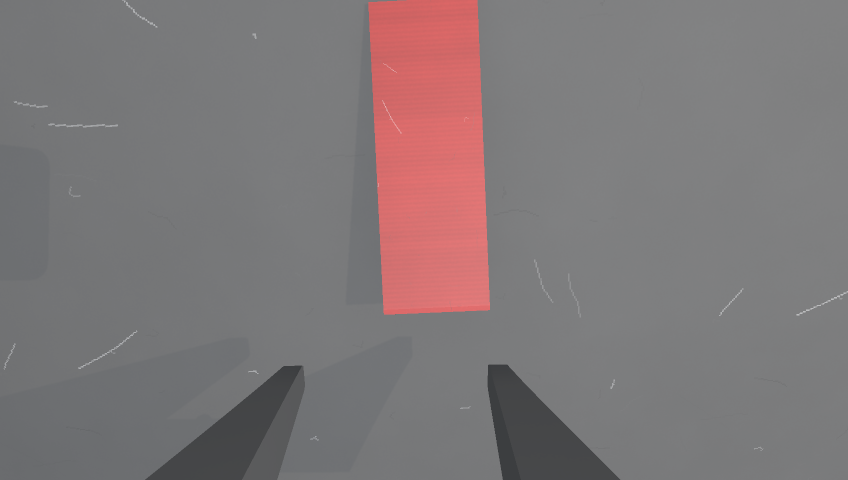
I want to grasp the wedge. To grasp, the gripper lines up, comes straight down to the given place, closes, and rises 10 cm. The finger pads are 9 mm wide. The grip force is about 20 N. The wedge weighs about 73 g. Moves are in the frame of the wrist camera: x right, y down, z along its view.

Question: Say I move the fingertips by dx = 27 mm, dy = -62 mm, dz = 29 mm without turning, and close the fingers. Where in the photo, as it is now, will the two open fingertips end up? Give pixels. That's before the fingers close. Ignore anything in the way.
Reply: (392, 196) and (549, 195)

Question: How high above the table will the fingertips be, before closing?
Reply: 13 mm

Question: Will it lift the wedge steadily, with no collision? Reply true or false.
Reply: false

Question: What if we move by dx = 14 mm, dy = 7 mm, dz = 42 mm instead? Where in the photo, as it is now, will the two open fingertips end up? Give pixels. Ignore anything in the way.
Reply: (361, 366) and (509, 366)

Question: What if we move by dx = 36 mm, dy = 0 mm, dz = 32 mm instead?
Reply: (414, 354) and (569, 353)

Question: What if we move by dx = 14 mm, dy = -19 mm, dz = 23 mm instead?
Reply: (355, 308) and (517, 307)

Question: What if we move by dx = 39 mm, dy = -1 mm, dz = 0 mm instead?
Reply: (420, 374) and (603, 372)

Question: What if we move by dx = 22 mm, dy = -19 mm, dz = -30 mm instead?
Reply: (358, 335) and (580, 334)

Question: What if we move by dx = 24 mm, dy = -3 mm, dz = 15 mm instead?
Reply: (380, 356) and (549, 355)
